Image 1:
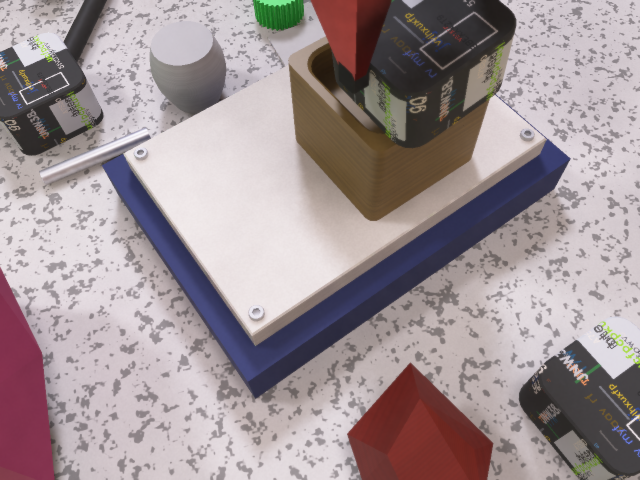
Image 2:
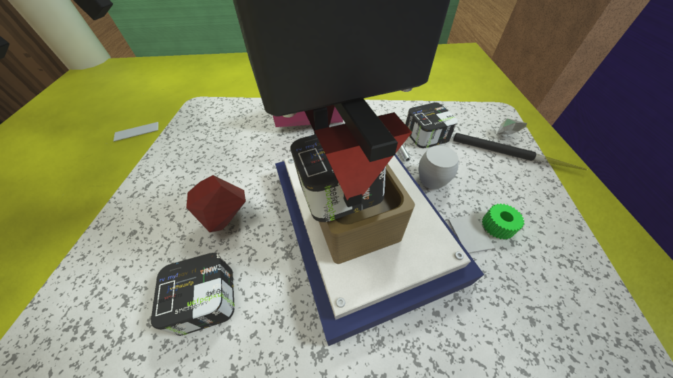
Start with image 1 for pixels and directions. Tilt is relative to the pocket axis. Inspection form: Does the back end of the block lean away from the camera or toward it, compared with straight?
The back end leans 6° toward the camera.

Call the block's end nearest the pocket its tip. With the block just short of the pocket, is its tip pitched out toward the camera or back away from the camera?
Back away from the camera

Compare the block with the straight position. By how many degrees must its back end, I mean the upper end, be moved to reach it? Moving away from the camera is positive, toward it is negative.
+6°

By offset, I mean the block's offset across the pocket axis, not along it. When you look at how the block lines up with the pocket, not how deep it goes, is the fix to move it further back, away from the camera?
Yes

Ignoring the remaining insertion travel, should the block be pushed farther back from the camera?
Yes.

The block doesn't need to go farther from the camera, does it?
Yes, it does.

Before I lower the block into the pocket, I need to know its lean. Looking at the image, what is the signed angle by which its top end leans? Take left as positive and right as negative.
4°

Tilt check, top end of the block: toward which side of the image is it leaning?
Left

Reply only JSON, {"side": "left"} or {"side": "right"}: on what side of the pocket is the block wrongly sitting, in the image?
{"side": "right"}

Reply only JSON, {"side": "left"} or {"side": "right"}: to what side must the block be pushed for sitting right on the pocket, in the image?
{"side": "left"}

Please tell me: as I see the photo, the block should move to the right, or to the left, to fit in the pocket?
To the left
